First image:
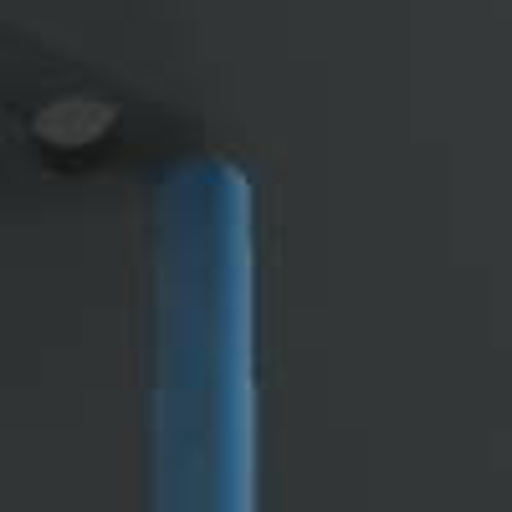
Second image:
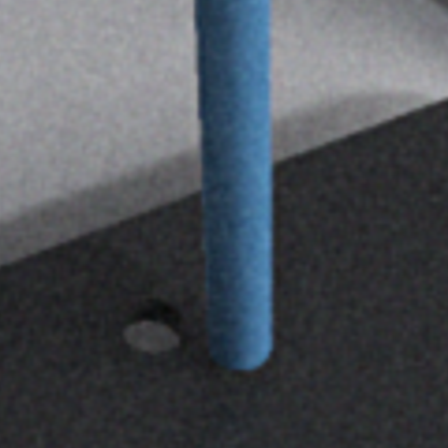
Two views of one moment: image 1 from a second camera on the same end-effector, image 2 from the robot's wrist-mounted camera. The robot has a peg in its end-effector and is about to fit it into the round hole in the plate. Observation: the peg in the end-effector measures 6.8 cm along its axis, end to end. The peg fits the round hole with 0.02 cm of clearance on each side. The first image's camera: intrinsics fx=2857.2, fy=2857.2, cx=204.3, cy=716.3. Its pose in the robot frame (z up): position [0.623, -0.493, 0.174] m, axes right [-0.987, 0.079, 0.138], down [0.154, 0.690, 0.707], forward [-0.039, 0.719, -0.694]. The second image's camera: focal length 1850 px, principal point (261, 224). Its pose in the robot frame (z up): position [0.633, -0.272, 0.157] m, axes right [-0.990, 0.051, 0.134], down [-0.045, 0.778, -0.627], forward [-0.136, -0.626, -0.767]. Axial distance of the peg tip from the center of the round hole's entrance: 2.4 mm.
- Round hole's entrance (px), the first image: (77, 137)
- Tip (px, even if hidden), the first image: (204, 189)
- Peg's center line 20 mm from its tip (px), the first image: (204, 369)
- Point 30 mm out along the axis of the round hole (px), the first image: (129, 412)
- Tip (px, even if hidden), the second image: (239, 348)
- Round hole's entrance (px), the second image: (152, 325)
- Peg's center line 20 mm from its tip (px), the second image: (237, 217)
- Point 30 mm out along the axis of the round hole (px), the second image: (183, 123)
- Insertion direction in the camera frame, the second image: [-0.13, 0.63, 0.77]
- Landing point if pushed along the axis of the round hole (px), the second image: (236, 362)
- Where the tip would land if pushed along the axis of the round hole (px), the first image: (200, 169)
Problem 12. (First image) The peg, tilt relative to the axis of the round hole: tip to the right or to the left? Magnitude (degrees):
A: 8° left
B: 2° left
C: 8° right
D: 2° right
C
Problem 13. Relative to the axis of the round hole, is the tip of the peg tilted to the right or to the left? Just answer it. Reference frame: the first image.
Right
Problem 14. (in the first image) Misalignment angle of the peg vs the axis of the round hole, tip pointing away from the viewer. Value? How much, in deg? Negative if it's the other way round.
1
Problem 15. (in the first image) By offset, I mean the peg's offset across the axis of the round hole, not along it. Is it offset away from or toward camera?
Away
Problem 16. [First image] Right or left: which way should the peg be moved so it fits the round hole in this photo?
left
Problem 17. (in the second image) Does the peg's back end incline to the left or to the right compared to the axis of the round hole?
Left
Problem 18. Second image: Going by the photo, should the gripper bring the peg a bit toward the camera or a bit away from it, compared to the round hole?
A bit away from the camera, 2.6 mm.
